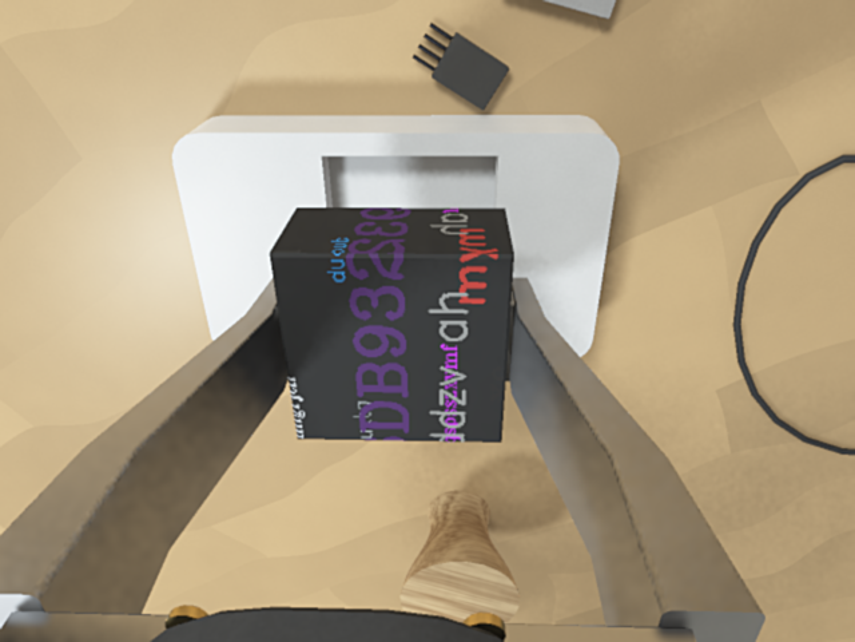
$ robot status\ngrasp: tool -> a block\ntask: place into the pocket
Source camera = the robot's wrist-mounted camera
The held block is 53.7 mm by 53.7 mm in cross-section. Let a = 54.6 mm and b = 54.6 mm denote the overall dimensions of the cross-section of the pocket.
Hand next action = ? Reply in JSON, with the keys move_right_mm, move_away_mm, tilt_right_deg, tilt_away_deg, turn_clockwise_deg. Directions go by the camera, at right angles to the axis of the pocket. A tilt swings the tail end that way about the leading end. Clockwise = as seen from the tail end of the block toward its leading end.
{"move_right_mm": -0.1, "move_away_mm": -1.9, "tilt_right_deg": 0, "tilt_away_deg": 0, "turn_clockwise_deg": 0}
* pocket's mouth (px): (411, 238)
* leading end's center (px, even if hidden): (403, 298)
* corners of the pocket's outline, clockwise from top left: (321, 155), (498, 155), (491, 310), (336, 309)
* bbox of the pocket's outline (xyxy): [321, 155, 498, 310]
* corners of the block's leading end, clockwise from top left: (300, 208), (502, 209), (493, 375), (320, 373)
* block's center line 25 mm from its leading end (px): (396, 347)
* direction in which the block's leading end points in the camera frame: [0.04, -0.51, 0.86]
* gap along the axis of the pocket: 37.6 mm
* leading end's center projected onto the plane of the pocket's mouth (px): (411, 243)
